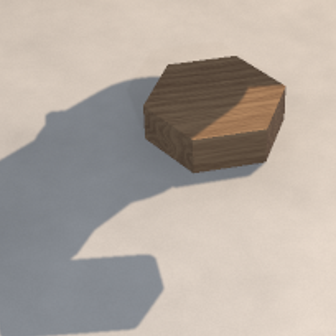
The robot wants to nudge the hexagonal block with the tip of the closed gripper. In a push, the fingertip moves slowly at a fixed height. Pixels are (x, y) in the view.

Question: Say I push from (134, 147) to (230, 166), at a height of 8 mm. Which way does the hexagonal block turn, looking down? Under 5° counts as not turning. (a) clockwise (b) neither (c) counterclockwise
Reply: c
